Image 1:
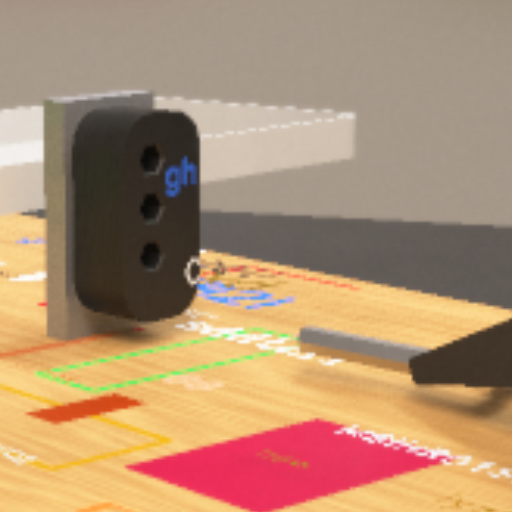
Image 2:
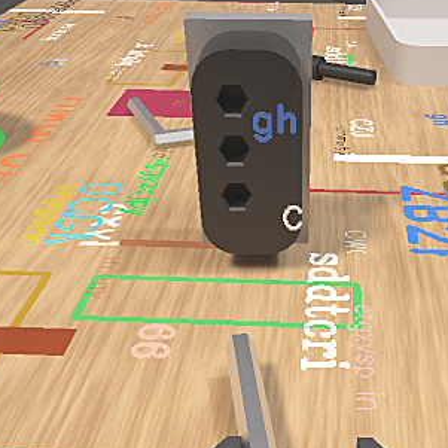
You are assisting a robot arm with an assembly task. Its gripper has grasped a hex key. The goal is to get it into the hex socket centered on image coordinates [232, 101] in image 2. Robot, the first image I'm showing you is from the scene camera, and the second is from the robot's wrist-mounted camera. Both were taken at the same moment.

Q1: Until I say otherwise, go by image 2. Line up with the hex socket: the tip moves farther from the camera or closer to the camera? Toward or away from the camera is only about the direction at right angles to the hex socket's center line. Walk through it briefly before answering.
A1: Image 2: tip at (239, 343), hex socket at (232, 101)
Image 1: tip at (303, 338), hex socket at (152, 159)
Let g be the gap along the axis, d the offset away from image 2's camera, and s the offset to the right in image 2
s ≈ 8.5 mm
In image 2 it looks 48.5 mm out along the axis: 0.3 g + 0.95 d - 0.07 s = 48.5
In image 1 it looks 40.1 mm out along the axis: 0.71 g + 0.02 d + 0.7 s = 40.1
Solving: g = 47.1 mm, d = 36.8 mm
Answer: Closer
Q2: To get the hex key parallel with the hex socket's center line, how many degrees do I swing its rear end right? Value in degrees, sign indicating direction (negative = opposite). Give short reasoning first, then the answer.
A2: Tip at (239, 343)
30 mm back along its center line: (256, 437)
If it were straight, that would be at (232, 434)
The difference has a component of 24.7 px right
At about 5.3 px/mm, that's 24.7 / 5.3 = 4.7 mm
Its rear end leans asin(4.7 / 30) = 9° that way, so its tip points left
Answer: -9
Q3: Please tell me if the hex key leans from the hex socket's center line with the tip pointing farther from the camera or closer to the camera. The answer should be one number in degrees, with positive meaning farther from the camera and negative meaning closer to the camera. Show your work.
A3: Tip at (239, 343)
30 mm back along its center line: (256, 437)
If it were straight, that would be at (232, 434)
The difference has a component of 1.3 px farther from the camera
At about 3.93 px/mm, that's 1.3 / 3.93 = 0.3 mm
Its rear end leans asin(0.3 / 30) = 1° that way, so its tip points closer to the camera
Answer: -1
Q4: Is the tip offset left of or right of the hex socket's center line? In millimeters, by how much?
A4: 8.5 mm right
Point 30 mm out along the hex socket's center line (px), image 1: (242, 171)
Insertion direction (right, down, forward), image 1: [-0.65, -0.13, 0.75]
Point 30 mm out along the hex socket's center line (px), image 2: (223, 145)
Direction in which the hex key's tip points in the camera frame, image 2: [-0.18, -0.64, 0.75]
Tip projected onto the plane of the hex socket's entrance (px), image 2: (248, 244)
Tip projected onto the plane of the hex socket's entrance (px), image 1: (159, 308)
